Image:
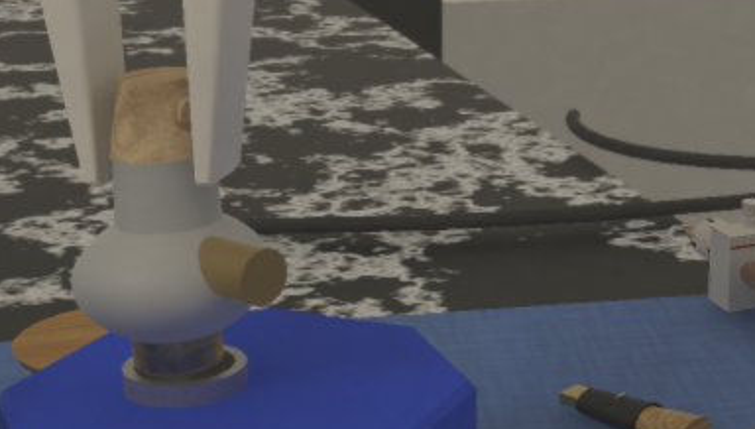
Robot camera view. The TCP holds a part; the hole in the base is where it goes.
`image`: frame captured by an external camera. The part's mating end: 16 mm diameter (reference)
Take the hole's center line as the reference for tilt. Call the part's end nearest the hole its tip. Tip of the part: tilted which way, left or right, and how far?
3° to the right
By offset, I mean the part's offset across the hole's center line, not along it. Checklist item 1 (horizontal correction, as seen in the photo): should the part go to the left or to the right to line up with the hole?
Right
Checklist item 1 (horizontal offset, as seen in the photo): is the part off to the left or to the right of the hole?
Left
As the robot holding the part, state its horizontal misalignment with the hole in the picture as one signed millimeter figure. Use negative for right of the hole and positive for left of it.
+1 mm
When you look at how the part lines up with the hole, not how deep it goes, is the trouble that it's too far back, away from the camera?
No
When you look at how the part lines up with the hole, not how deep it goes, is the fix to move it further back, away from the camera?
Yes
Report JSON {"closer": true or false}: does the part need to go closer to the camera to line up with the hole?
{"closer": false}
